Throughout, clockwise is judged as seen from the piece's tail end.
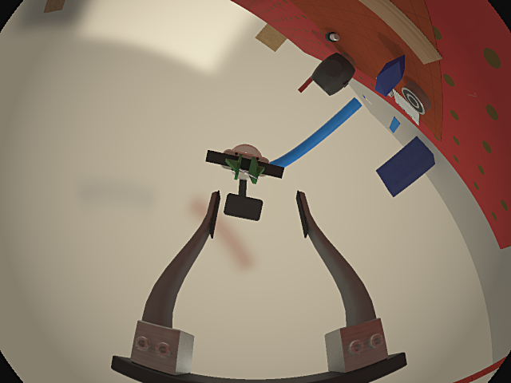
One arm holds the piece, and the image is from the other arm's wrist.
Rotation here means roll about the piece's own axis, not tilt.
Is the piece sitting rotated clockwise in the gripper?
No
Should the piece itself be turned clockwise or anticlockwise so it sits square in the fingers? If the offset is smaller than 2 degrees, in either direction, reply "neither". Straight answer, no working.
Clockwise
